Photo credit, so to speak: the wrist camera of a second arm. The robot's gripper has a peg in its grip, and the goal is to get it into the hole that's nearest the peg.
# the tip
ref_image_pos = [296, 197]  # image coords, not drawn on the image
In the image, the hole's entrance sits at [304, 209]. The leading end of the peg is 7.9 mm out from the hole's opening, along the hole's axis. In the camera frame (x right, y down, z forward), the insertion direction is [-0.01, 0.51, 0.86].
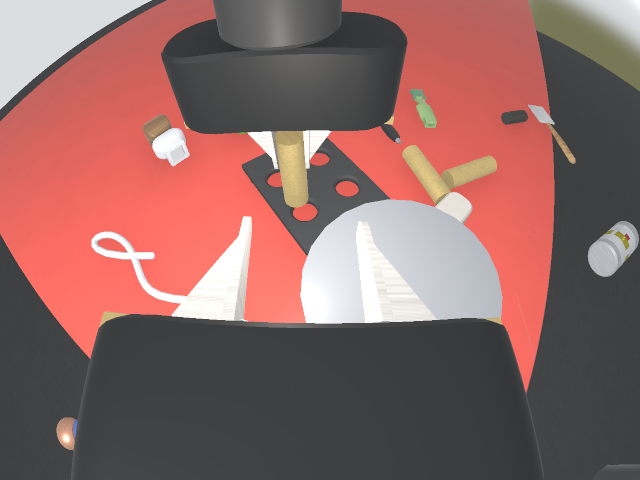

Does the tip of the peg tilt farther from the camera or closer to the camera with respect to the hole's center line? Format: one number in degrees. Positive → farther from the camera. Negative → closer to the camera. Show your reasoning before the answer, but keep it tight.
If it were straight, the peg would be seen about 38° from end-on
It's seen about 39° from end-on
Its tail end leans 39 - 38 = 1° farther from the camera, so its tip points closer to the camera
Answer: -1
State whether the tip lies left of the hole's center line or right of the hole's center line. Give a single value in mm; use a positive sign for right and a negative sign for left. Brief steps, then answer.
Tip at [296, 197], hole at [304, 209]
Gap along the axis ≈ 7.9 mm
Pushed straight in, it lands at [297, 203]
Its miss has a component of 7.0 px left
Scale that way ≈ 1.24 px/mm
Offset = 7.0 / 1.24 = 5.6 mm
Answer: -5.6
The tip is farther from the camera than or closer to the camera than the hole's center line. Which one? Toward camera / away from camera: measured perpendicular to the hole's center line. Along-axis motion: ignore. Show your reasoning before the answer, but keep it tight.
Tip at [296, 197], hole at [304, 209]
Gap along the axis ≈ 7.9 mm
Pushed straight in, it lands at [297, 203]
Its miss has a component of 6.1 px farther from the camera
Scale that way ≈ 1.0 px/mm
Offset = 6.1 / 1.0 = 6.1 mm
Answer: Farther
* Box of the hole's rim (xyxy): [292, 199, 317, 219]
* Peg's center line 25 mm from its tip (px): [294, 176]
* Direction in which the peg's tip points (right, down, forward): [0.00, 0.52, 0.85]
